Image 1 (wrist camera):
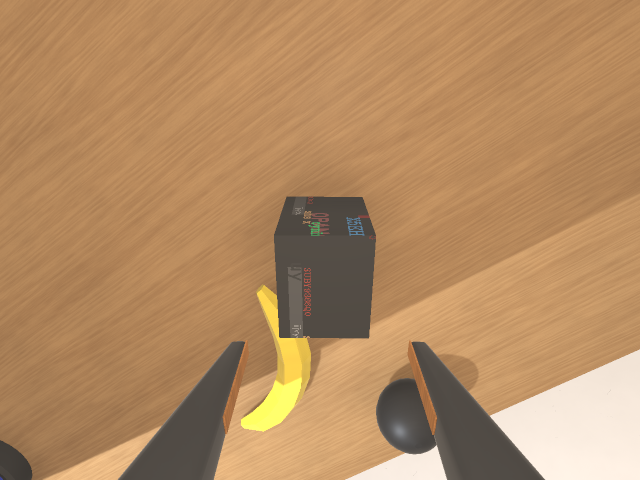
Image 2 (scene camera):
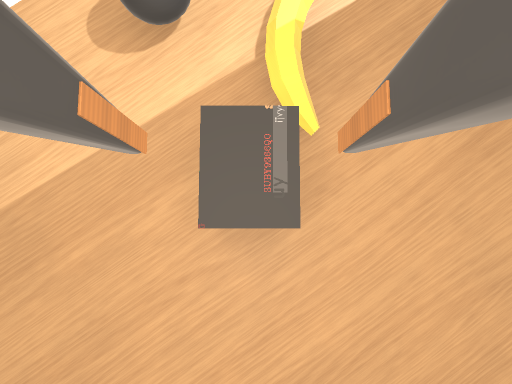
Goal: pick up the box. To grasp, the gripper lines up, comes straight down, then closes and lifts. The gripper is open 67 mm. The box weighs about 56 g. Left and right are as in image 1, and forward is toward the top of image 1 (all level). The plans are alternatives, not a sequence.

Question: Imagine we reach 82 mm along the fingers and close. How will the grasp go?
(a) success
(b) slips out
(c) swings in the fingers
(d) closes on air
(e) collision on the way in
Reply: a

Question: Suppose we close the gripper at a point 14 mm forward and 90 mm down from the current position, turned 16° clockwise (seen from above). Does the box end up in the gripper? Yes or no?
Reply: Yes

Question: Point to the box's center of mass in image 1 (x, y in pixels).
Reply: (324, 261)

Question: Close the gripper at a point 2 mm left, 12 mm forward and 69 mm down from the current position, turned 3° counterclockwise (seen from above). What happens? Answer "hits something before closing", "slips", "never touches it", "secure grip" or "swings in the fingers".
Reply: secure grip

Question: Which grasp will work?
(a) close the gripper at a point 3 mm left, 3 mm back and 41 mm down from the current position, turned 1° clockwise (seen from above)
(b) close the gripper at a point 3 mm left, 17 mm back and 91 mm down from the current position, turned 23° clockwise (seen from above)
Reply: (b)

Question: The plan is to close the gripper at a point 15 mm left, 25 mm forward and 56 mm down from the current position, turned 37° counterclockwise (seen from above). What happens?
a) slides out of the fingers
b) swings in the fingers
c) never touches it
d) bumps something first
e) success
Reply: a

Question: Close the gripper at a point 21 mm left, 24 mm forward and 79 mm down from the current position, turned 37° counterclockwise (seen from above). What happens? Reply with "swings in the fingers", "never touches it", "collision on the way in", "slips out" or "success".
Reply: slips out

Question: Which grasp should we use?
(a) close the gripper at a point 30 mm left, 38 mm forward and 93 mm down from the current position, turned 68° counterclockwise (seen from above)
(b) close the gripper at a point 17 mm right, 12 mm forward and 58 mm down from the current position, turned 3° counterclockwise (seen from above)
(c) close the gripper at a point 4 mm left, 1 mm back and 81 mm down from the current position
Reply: (c)

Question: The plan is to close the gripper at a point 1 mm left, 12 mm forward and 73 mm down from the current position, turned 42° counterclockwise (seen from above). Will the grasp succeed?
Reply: No.

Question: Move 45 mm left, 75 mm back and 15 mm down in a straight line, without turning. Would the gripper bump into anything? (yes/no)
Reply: no

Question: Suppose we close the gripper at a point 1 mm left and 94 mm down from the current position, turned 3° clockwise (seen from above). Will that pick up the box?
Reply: Yes
